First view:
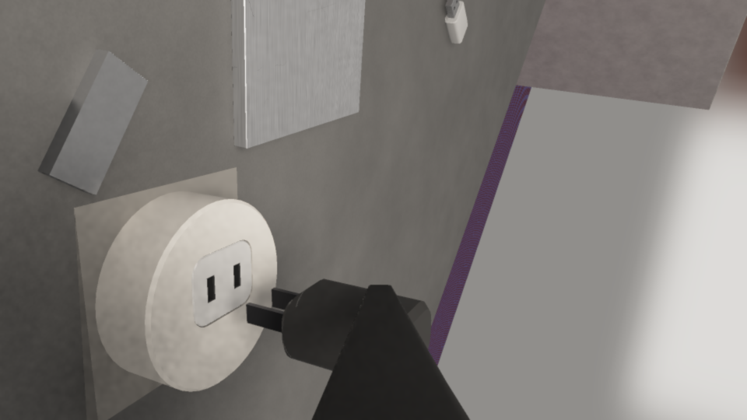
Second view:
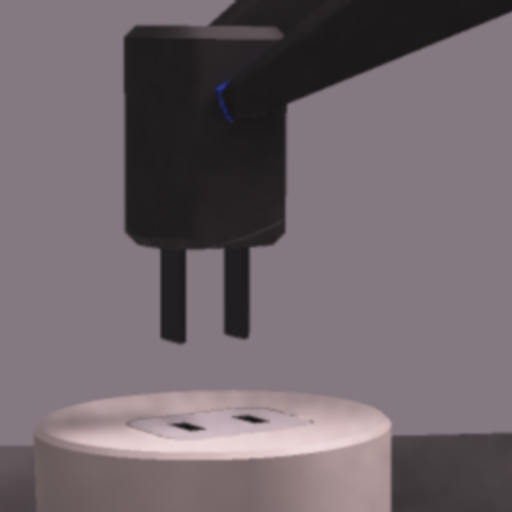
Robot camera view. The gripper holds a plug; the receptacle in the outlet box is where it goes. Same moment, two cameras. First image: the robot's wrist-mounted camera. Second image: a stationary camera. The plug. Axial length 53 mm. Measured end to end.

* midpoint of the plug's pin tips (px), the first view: (260, 304)
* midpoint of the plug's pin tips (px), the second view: (205, 339)
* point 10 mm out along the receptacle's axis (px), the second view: (218, 365)
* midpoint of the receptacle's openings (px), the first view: (224, 282)
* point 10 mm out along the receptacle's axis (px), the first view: (249, 288)
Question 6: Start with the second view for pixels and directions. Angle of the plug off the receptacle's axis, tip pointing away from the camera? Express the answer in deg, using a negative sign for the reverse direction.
0
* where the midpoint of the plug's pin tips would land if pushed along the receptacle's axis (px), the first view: (224, 295)
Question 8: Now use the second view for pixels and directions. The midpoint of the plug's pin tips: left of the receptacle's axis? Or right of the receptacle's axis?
left
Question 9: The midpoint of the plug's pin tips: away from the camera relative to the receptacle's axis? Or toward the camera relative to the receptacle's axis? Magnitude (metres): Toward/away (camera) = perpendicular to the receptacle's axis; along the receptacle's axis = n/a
away, 0.0040 m
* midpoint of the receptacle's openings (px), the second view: (219, 423)
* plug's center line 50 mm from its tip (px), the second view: (205, 45)
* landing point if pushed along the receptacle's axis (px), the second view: (206, 419)
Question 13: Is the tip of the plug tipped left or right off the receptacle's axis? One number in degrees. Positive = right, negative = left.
-1
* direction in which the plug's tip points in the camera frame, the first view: [-0.89, -0.14, 0.43]
